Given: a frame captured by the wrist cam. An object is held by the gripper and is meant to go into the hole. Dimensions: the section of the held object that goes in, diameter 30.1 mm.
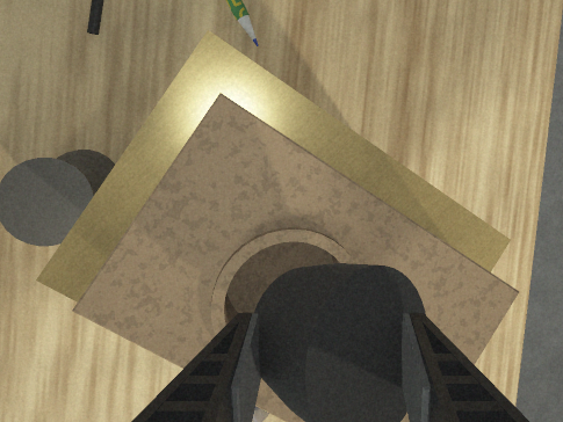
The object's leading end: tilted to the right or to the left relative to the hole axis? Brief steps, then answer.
Leading end at [300, 327]
20 mm back along its center line: [365, 350]
If it were straight, that would be at [316, 374]
The difference has a component of 54.7 px to the right
At about 5.52 px/mm, that's 54.7 / 5.52 = 9.9 mm
Its back end leans asin(9.9 / 20) = 30° that way, so its leading end points to the left
So: left

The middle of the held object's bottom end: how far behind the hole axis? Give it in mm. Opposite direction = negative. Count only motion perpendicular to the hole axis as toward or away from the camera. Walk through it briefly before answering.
Leading end at [300, 327], hole at [290, 305]
Gap along the axis ≈ 9.9 mm
Pushed straight in, it lands at [294, 309]
Its miss has a component of 5.0 px away from the viewer
Scale that way ≈ 4.01 px/mm
Offset = 5.0 / 4.01 = 1.2 mm
So: 1.2
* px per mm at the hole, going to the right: 4.3
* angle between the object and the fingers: 43 deg
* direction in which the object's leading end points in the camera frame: [-0.65, 0.06, 0.76]
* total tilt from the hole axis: 30 deg
